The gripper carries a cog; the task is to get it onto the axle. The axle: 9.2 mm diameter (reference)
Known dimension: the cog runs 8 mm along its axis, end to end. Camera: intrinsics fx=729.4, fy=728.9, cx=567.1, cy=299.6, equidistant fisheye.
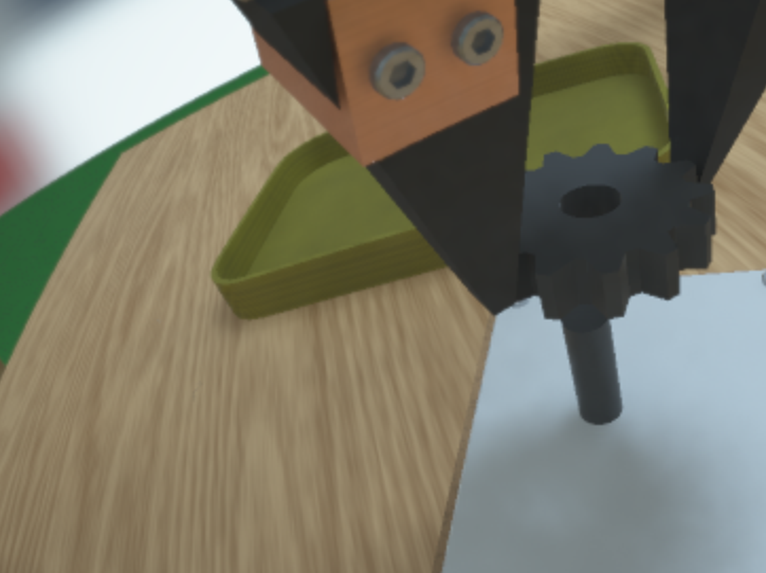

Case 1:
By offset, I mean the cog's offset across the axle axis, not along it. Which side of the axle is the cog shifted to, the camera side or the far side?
The camera side, 6.2 mm.
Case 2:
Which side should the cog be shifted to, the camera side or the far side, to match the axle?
The far side, 6.2 mm.
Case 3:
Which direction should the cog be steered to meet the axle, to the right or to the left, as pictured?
It should be steered to the left.
